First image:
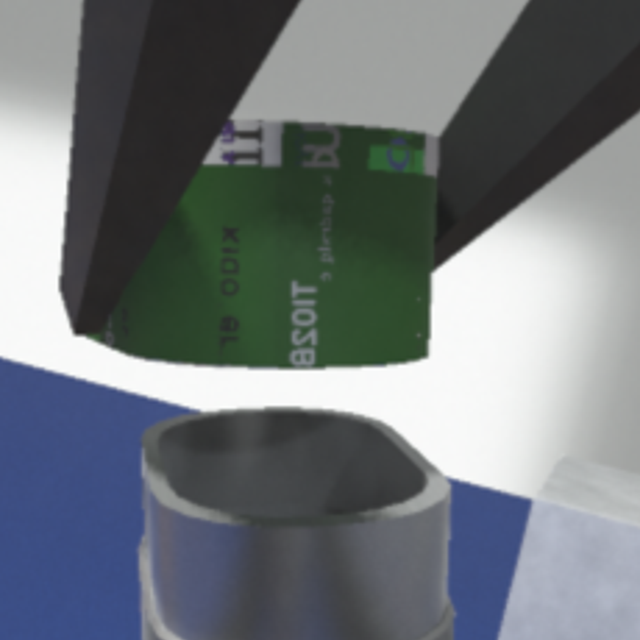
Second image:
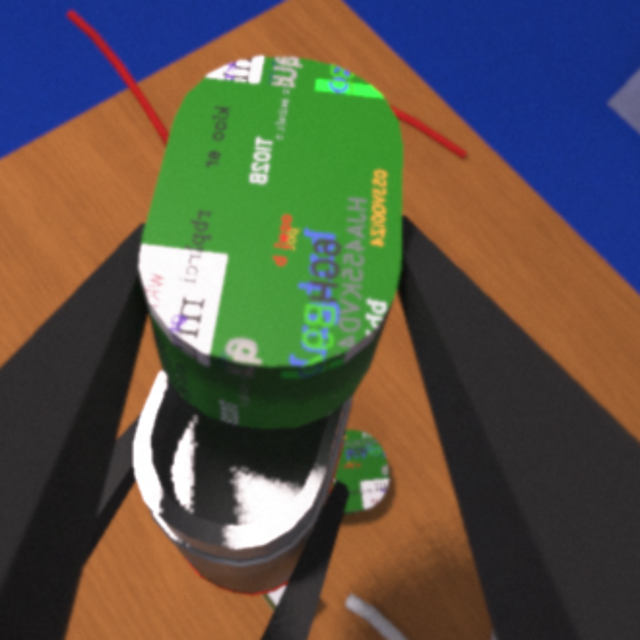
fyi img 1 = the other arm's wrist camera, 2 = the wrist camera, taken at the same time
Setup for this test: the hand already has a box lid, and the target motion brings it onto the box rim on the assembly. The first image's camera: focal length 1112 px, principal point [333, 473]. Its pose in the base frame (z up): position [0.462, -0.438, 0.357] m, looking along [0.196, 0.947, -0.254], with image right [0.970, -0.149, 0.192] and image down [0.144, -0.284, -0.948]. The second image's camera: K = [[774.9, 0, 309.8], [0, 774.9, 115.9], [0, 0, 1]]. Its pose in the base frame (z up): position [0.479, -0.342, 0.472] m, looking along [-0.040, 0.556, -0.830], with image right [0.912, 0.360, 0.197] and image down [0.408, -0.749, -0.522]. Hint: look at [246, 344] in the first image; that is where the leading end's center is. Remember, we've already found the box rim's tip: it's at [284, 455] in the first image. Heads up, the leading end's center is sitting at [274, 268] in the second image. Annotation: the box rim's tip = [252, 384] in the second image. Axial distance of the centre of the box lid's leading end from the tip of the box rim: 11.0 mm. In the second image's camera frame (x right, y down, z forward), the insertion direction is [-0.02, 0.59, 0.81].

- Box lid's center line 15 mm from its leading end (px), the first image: [247, 234]
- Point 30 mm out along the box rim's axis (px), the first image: [283, 212]
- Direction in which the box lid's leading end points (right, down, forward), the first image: [-0.02, 0.98, 0.21]
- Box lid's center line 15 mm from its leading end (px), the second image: [277, 227]
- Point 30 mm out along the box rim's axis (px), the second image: [245, 325]
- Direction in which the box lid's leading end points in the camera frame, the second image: [-0.07, 0.64, 0.77]
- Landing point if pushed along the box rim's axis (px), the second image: [275, 291]
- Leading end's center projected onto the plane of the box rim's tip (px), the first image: [248, 421]
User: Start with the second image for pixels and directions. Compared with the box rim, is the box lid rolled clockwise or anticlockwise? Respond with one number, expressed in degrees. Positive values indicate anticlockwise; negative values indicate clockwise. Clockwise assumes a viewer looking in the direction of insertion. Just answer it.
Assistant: 12
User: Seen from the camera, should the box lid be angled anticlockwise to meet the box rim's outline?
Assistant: No
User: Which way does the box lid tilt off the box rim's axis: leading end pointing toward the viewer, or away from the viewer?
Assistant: Toward
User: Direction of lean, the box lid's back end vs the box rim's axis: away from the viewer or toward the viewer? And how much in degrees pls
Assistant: 3 deg away
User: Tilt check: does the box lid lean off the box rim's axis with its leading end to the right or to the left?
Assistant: Left
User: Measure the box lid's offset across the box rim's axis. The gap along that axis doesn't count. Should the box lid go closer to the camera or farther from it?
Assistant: Closer
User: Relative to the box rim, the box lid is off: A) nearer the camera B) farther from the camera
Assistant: B
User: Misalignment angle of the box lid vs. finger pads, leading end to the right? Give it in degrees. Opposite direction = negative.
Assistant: -3
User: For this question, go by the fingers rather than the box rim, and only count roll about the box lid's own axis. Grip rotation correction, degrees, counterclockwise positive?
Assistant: +8°
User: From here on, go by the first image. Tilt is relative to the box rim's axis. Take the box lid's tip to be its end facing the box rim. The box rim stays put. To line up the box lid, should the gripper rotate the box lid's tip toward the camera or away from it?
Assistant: Rotate the tip 4° away from the camera.
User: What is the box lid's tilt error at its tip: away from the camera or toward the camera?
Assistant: The tip is off by 4° toward the camera.
